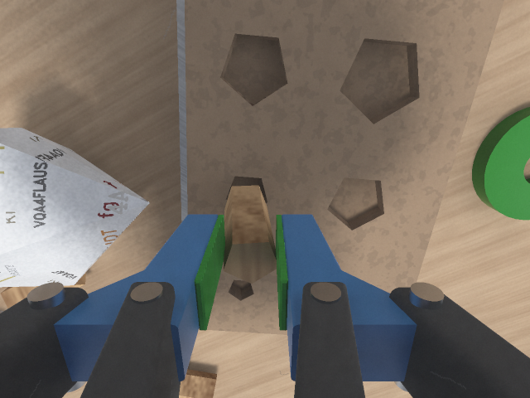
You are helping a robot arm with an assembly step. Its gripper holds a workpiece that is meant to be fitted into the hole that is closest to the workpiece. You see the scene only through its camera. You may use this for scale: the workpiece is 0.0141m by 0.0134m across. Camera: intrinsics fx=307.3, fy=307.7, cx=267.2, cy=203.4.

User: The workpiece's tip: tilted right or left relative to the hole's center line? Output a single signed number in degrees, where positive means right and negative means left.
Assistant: -7.9
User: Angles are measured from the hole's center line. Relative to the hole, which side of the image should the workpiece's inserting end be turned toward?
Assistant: Right
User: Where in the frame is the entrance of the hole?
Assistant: (247, 194)
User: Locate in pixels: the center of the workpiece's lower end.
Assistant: (245, 201)
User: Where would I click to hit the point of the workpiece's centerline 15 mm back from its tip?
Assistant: (248, 228)
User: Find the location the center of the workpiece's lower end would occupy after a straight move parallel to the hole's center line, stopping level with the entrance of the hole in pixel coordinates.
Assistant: (246, 197)
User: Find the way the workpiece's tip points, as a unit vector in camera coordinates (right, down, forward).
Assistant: [-0.11, -0.51, 0.85]
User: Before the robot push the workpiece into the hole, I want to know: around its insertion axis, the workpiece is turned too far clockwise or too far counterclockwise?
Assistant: Too far counterclockwise
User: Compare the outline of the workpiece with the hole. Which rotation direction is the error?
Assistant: Counterclockwise
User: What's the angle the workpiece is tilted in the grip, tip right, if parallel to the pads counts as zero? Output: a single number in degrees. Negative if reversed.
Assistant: -6.2
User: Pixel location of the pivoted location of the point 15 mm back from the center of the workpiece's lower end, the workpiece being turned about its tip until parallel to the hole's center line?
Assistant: (242, 221)
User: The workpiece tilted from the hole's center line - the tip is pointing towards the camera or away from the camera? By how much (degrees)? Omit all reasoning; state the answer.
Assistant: 8.2° towards
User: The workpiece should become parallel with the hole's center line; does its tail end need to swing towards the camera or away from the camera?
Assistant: towards
